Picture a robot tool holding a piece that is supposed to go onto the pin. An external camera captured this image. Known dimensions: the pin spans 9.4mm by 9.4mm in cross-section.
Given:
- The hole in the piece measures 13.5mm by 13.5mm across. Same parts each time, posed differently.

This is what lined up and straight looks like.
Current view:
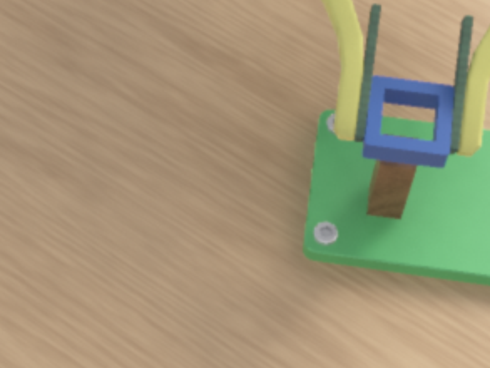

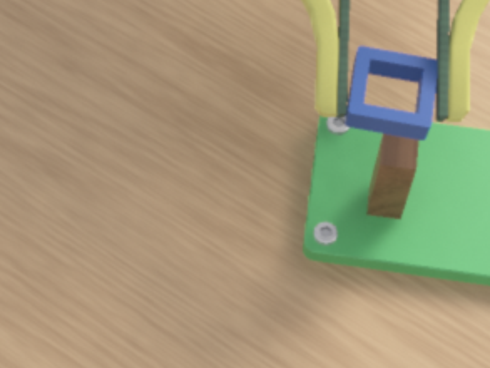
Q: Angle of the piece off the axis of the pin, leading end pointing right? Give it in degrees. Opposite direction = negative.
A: -2.7

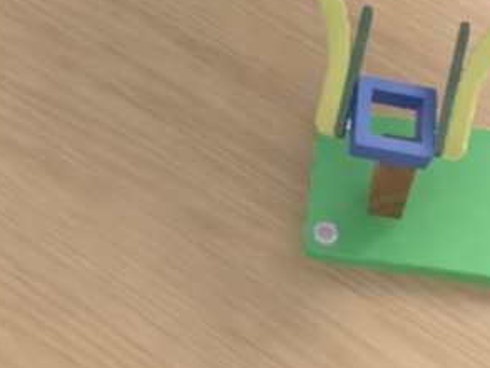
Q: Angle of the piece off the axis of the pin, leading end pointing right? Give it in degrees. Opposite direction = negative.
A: -9.0
